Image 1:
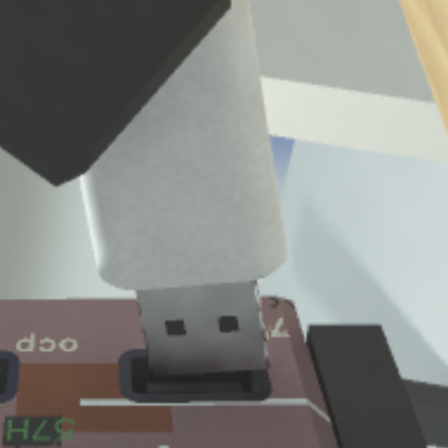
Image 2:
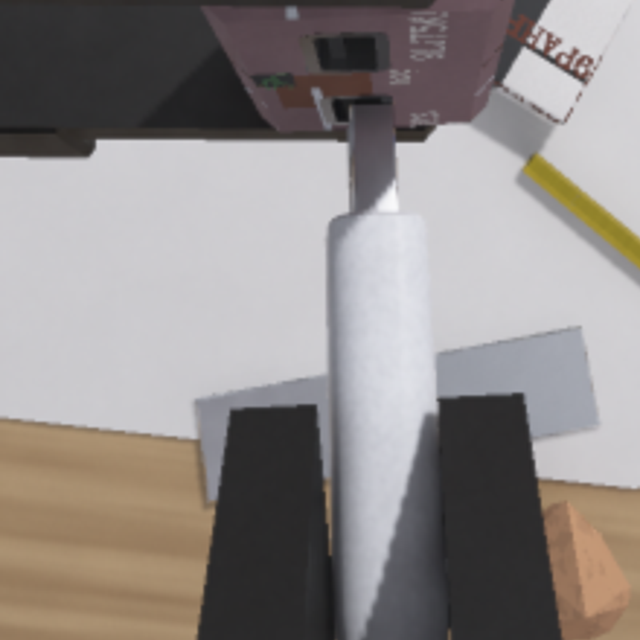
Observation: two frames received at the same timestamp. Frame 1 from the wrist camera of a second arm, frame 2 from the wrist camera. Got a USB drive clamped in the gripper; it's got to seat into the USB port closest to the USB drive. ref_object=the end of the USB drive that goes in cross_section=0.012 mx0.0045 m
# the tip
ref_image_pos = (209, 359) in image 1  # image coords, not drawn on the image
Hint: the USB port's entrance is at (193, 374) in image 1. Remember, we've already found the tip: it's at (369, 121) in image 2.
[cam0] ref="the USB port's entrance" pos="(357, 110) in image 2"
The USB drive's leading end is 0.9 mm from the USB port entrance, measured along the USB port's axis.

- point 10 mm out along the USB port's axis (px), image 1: (192, 288)
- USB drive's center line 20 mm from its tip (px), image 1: (179, 185)
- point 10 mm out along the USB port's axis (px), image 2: (361, 206)
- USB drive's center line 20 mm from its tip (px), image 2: (377, 314)
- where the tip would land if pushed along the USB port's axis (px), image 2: (369, 112)
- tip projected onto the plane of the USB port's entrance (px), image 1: (209, 366)

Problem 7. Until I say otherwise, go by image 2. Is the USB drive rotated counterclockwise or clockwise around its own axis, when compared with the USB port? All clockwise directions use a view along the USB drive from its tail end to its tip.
clockwise

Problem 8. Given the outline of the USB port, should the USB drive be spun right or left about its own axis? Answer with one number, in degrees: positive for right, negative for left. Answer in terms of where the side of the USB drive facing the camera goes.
-5

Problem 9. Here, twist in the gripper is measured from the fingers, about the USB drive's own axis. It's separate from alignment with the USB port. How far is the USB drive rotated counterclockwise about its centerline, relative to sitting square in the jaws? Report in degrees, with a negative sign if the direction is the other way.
-6

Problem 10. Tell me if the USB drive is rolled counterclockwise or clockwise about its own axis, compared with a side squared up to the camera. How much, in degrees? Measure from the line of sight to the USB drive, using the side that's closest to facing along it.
4 deg clockwise

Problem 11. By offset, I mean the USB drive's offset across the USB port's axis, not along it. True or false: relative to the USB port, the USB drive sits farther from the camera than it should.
True

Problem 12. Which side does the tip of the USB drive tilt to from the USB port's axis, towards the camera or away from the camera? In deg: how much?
8 deg away

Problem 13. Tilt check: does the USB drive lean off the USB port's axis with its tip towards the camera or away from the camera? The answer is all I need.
away

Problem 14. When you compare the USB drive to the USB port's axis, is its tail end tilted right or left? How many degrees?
0 deg

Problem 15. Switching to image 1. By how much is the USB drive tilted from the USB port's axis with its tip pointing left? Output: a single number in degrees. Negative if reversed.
-8

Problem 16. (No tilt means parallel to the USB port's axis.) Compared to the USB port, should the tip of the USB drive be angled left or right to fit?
Left.
